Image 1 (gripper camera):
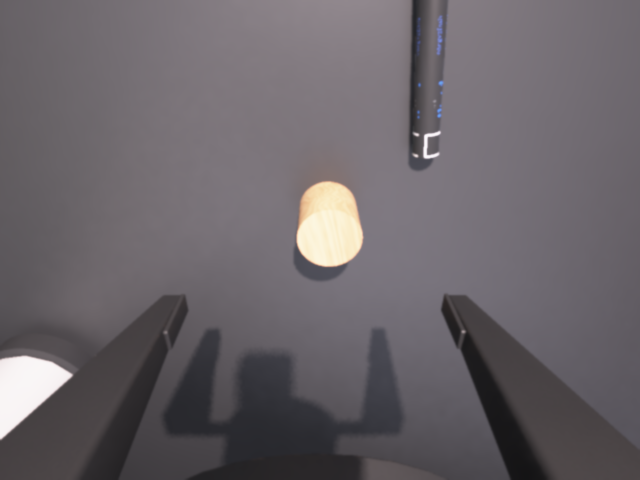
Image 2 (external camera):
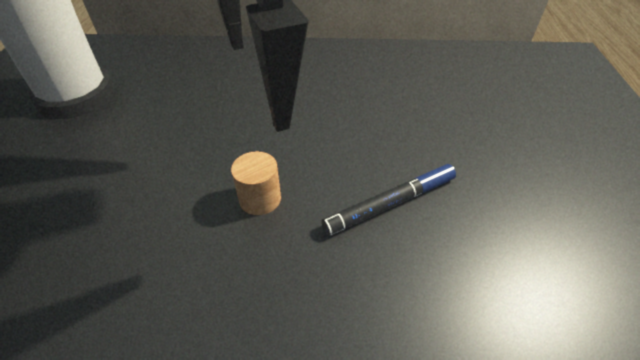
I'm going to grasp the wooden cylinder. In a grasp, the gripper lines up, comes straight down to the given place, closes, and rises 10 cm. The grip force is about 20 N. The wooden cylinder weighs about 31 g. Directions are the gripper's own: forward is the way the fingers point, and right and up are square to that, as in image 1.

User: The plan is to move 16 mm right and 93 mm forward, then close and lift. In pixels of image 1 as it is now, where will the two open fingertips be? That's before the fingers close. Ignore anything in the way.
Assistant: (256, 205) and (426, 206)

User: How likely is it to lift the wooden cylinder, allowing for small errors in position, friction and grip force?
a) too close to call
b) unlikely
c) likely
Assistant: a
